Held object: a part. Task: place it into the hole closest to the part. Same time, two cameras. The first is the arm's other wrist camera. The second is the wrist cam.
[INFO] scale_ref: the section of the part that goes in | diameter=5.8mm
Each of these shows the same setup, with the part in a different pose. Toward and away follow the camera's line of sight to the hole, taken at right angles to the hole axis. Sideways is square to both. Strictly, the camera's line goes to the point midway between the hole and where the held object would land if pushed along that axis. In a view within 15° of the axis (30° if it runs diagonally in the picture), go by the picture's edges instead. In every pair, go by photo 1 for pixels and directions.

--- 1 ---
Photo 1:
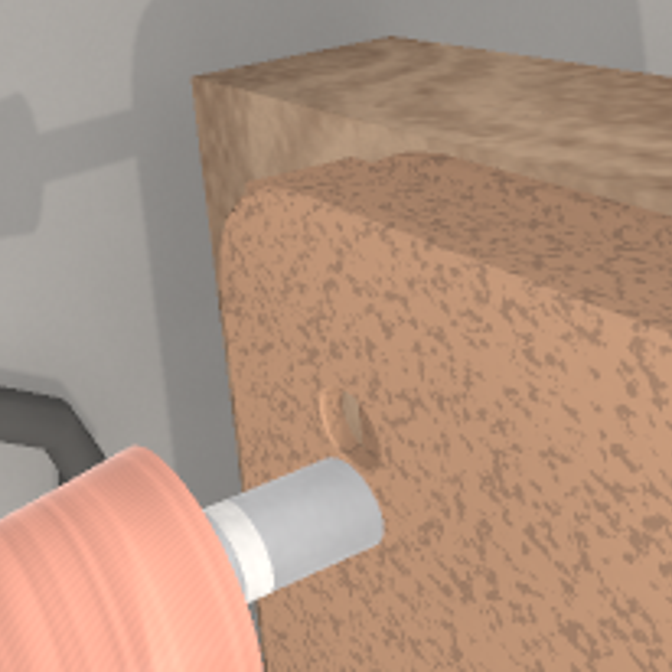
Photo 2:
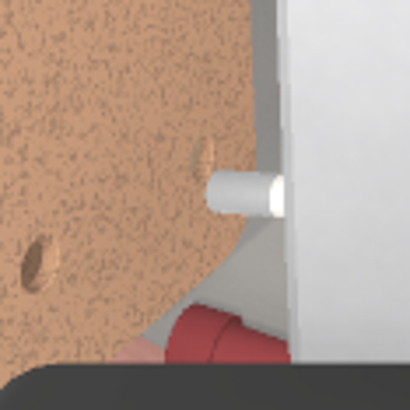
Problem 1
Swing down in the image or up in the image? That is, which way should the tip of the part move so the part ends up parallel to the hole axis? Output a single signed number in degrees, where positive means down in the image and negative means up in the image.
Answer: 3
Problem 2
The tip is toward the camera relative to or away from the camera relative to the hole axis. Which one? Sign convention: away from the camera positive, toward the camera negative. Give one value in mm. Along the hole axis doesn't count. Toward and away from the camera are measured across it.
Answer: -7

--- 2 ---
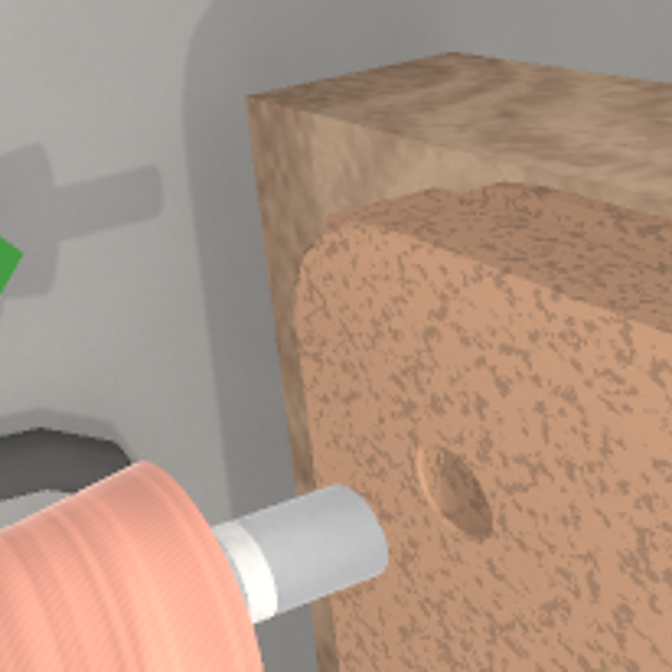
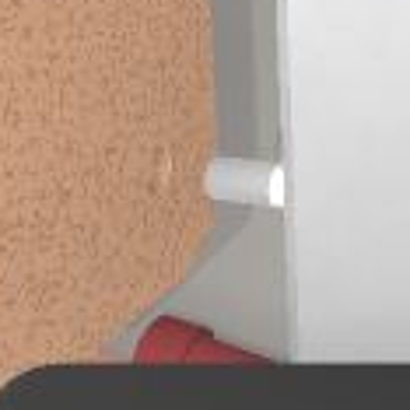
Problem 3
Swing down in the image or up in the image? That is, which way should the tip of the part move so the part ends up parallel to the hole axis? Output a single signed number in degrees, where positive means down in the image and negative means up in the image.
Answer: 0
